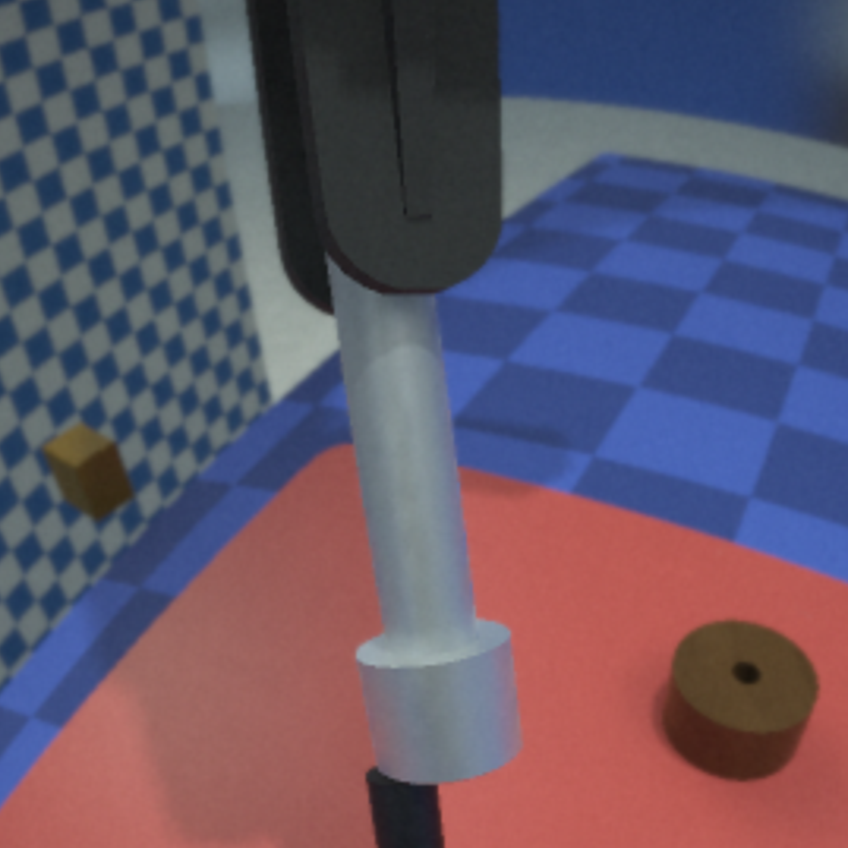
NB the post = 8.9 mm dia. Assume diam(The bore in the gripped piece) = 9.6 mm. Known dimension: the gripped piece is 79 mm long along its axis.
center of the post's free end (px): (400, 770)
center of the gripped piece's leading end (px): (449, 752)
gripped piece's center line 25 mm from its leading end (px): (420, 560)
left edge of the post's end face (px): (365, 775)
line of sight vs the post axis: 69 degrees
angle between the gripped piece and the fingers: 4 degrees
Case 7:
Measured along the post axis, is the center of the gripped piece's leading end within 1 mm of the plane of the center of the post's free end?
yes
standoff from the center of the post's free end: 0.8 mm
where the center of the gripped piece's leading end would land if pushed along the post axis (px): (449, 758)
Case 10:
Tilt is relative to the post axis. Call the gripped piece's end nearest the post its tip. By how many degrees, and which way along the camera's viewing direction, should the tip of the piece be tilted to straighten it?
3° toward the camera
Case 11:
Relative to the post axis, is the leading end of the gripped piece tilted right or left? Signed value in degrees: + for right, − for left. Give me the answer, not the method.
2
